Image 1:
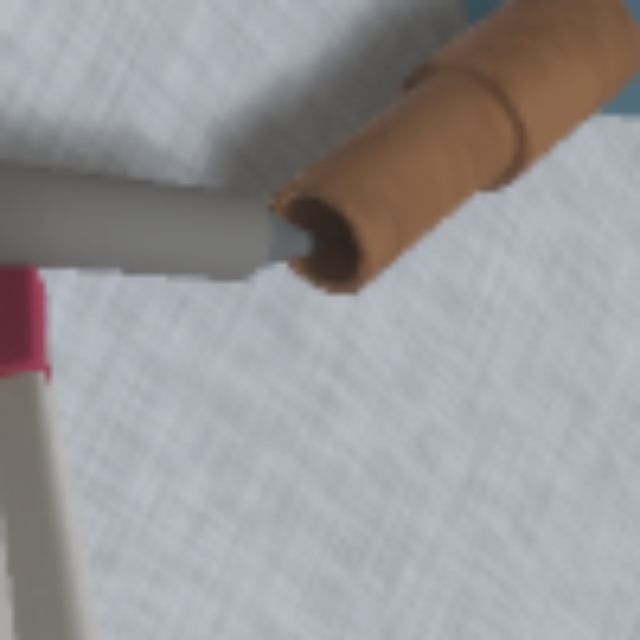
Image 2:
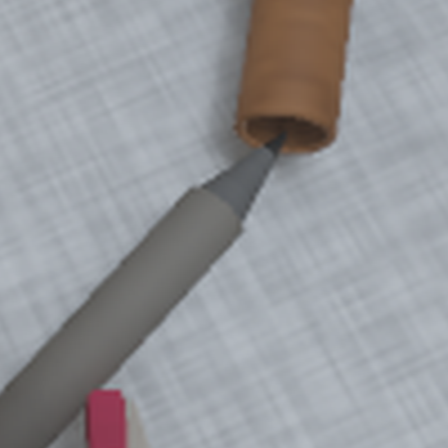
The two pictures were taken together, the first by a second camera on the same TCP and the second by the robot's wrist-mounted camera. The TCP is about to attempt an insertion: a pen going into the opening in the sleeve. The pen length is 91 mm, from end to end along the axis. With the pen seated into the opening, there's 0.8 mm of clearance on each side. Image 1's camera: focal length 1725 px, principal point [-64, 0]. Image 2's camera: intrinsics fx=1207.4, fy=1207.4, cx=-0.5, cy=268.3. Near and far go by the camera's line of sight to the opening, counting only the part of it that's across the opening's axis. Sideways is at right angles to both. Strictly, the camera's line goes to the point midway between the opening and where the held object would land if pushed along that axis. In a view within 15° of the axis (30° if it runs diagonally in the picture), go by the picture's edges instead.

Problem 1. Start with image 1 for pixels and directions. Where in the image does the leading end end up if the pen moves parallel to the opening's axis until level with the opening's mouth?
[323, 243]

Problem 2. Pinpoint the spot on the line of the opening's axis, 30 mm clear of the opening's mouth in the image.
[161, 364]

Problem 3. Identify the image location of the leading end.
[321, 244]

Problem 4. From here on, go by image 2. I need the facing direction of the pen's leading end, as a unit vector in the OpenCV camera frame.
[0.68, -0.71, 0.17]

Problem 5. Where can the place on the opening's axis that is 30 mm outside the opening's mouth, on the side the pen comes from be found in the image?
[260, 317]

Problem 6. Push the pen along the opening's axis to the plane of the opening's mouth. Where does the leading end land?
[285, 132]

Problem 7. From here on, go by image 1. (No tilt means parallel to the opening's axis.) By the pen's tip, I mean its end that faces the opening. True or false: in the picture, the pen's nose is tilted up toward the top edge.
False

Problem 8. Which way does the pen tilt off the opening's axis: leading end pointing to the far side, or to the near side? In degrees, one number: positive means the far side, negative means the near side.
21.2

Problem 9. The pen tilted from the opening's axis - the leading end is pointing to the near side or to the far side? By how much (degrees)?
Far side, 21.2°

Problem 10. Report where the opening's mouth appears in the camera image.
[317, 241]

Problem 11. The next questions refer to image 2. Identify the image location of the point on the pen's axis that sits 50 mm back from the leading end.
[69, 369]

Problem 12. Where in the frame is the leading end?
[285, 134]

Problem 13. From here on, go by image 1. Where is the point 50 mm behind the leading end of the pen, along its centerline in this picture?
[33, 216]

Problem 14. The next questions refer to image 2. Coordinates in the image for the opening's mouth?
[284, 134]
